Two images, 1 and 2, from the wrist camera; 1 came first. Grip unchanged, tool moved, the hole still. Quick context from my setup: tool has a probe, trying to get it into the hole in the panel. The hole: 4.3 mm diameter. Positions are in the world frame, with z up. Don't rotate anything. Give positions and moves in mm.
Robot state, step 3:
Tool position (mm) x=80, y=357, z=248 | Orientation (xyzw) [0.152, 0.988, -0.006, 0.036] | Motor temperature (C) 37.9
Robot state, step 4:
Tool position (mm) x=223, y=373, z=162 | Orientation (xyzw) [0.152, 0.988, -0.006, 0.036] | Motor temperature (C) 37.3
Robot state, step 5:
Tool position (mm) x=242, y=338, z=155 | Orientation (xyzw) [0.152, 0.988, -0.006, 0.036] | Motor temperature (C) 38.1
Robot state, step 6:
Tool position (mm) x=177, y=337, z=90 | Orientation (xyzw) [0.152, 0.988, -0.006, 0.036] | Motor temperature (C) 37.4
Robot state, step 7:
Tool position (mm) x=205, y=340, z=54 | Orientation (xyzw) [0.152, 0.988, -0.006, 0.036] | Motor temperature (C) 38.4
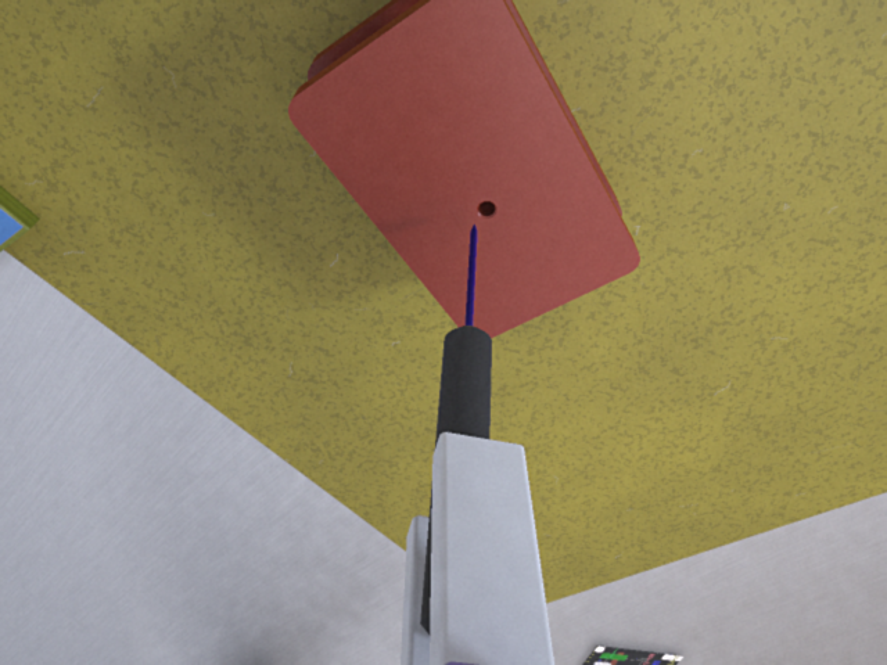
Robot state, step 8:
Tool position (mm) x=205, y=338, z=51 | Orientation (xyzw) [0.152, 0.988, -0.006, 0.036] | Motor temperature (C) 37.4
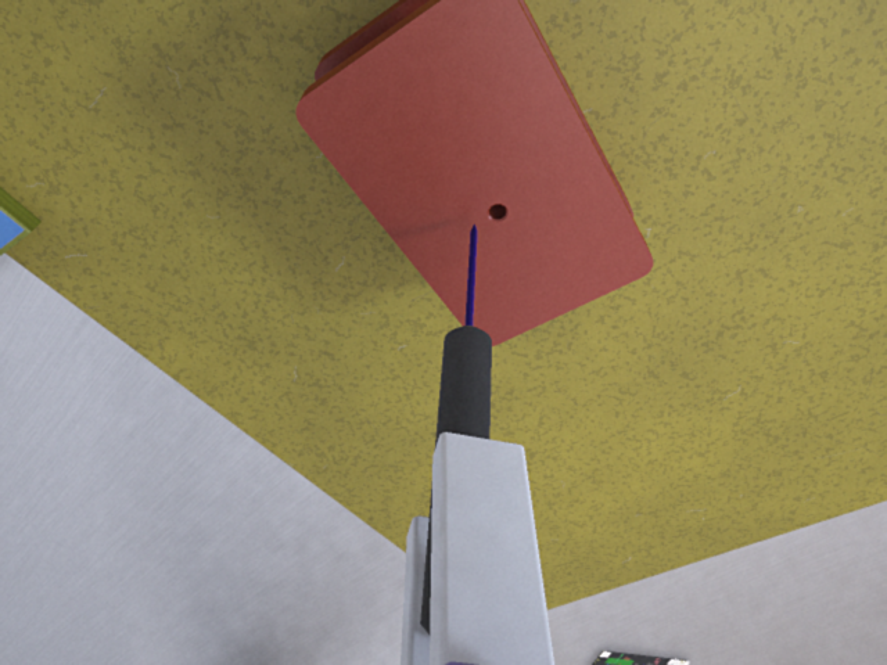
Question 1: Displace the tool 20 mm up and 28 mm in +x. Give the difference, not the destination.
x=28, y=0, z=20
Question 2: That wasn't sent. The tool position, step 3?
x=80, y=357, z=248
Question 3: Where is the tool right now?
x=205, y=338, z=51
